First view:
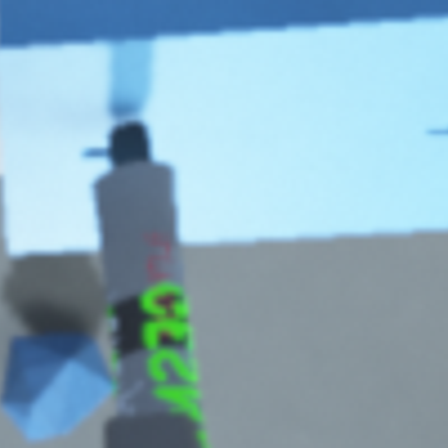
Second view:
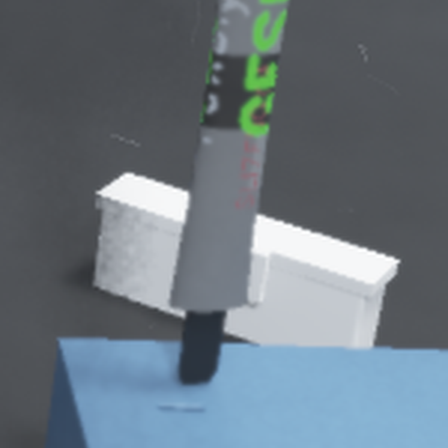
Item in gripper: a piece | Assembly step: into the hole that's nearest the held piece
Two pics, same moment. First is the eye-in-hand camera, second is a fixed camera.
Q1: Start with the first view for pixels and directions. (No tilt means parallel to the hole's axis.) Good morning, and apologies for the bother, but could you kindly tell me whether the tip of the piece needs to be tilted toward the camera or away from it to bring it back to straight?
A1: Toward
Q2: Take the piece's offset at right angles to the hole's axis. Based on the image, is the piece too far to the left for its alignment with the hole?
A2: No
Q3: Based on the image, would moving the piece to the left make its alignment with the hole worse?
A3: No
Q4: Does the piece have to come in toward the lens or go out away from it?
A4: out
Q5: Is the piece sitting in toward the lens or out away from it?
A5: in
